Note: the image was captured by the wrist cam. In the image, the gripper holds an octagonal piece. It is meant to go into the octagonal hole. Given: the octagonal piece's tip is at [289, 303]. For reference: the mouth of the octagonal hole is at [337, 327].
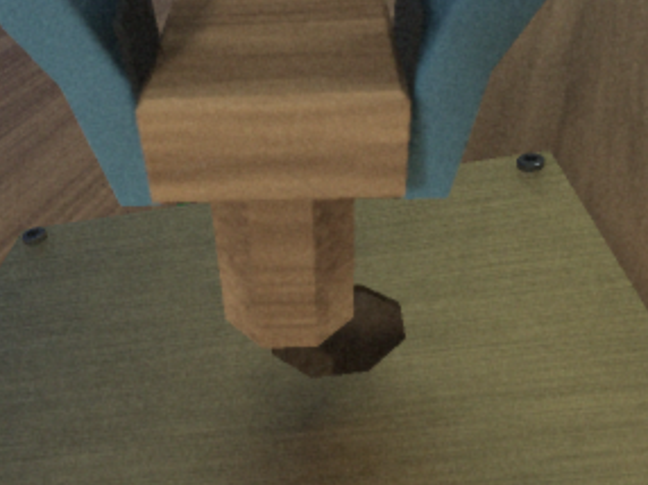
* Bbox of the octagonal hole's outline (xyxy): [272, 285, 404, 377]
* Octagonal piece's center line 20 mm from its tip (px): [284, 207]
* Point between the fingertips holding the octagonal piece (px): [282, 161]
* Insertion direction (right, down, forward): [0.21, 0.87, 0.46]
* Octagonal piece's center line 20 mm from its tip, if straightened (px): [265, 199]
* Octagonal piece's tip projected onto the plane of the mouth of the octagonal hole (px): [302, 356]

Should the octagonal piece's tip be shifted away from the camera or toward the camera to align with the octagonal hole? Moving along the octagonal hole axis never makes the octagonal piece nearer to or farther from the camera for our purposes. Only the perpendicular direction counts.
Away

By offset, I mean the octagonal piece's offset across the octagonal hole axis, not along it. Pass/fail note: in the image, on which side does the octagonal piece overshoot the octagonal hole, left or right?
Left

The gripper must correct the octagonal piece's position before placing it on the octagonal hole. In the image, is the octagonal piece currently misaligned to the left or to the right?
To the left

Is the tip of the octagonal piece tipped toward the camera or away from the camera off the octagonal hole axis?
Away

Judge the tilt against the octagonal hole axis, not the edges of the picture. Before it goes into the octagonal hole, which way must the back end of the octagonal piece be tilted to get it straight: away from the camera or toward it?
The back end must be tilted 8° away from the camera.

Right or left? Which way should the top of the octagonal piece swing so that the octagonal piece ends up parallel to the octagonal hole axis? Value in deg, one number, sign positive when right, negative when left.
-7

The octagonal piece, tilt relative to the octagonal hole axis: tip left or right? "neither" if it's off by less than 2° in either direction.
Left
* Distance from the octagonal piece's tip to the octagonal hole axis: 8.8 mm
